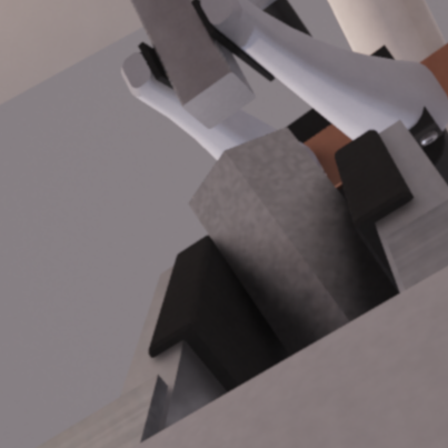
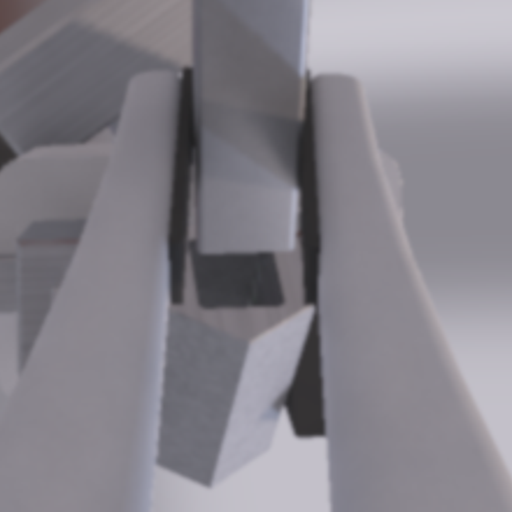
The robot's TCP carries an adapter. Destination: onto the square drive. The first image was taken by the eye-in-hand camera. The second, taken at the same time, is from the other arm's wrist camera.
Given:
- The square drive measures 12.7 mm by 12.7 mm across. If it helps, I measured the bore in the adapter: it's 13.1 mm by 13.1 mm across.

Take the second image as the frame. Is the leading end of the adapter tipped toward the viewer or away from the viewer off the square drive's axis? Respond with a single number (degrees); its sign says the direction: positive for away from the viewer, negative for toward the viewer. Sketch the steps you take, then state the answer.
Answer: Leading end at x=235, y=271
30 mm back along its center line: x=207, y=387
If it were straight, that would be at x=233, y=387
The difference has a component of 1.8 px toward the viewer
At about 5.3 px/mm, that's 1.8 / 5.3 = 0.3 mm
Its rear end leans asin(0.3 / 30) = 1° that way, so its leading end points away from the viewer
Final answer: 1
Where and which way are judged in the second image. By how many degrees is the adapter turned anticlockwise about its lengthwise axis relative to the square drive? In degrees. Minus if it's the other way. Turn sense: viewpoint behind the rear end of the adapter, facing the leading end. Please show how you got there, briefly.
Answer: Across its leading end, its midline runs from x=163, y=274 to x=306, y=269
Matched to the square drive, that would run from x=162, y=267 to x=308, y=275
So it's rolled about 6° clockwise
Final answer: -6
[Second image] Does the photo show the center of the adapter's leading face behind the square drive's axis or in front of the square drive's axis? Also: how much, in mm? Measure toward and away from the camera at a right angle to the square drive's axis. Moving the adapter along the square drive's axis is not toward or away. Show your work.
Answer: The second image: leading end at x=235, y=271, square drive at x=243, y=214
The first image: leading end at x=248, y=178, square drive at x=220, y=102
Let g be the gap along the axis, d the offset away from the second image's camera, and s the offset to the right in the second image
s ≈ -0.9 mm
In the second image it looks 8.5 mm out along the axis: 0.65 g - 0.76 d = 8.5
In the first image it looks 14.6 mm out along the axis: 0.82 g - 0.55 d + 0.16 s = 14.6
Solving: g = 24.6 mm, d = 9.8 mm
Final answer: behind, 9.8 mm
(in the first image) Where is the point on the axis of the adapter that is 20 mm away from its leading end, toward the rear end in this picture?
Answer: x=307, y=259
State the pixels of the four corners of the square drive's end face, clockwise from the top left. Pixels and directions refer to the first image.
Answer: x=181, y=107, x=231, y=71, x=257, y=97, x=209, y=130
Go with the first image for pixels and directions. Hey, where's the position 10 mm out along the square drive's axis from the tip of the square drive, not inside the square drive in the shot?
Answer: x=239, y=138
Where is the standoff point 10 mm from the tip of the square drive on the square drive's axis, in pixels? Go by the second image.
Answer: x=242, y=262
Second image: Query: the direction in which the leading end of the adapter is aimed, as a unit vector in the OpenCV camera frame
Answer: [0.16, -0.77, -0.62]
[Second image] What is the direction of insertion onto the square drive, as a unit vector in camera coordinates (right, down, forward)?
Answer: [0.01, -0.77, -0.63]
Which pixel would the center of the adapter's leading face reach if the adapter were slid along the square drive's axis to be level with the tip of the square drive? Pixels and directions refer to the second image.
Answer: x=238, y=158
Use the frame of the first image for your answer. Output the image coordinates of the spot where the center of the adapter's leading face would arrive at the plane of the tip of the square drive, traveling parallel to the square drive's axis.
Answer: x=198, y=81
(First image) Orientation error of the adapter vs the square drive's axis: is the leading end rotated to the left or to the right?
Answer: left
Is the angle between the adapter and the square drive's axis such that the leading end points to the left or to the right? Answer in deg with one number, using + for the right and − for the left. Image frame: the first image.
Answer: -8
